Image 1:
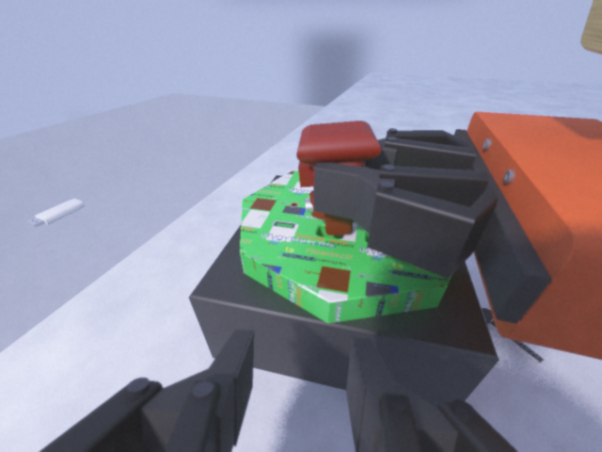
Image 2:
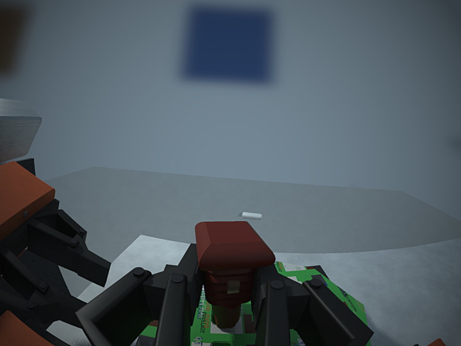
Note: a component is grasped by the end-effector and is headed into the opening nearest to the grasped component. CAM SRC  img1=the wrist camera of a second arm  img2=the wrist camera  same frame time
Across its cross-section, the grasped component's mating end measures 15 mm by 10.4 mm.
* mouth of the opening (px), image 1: [330, 231]
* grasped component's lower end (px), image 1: [338, 229]
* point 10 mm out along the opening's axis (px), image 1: [331, 216]
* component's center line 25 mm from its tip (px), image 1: [337, 190]
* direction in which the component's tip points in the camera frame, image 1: [0.09, 0.81, 0.58]
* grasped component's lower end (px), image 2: [224, 319]
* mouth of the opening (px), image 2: [222, 314]
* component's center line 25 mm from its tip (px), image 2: [226, 286]
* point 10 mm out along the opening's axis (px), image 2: [222, 303]
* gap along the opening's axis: 1 mm
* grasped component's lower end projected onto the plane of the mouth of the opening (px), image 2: [224, 320]
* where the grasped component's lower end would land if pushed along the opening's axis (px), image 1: [338, 231]

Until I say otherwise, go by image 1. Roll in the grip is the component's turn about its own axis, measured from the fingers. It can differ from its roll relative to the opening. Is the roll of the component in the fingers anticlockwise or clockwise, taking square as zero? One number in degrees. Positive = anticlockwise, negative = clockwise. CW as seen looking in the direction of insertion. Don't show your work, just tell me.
13

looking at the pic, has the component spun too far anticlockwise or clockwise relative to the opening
anticlockwise

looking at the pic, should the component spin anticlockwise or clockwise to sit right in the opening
clockwise

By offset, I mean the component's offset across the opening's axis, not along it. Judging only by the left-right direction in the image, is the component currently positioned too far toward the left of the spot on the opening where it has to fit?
No

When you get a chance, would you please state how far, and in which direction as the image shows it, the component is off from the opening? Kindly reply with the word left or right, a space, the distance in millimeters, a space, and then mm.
right 4 mm

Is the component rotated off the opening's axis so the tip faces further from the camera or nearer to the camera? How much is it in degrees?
1 degree nearer

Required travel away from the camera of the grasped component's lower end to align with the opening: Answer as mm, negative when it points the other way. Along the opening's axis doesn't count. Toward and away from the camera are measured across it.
-1

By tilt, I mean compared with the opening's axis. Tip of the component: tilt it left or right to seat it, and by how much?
Left by 5°

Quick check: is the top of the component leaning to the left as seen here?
Yes.
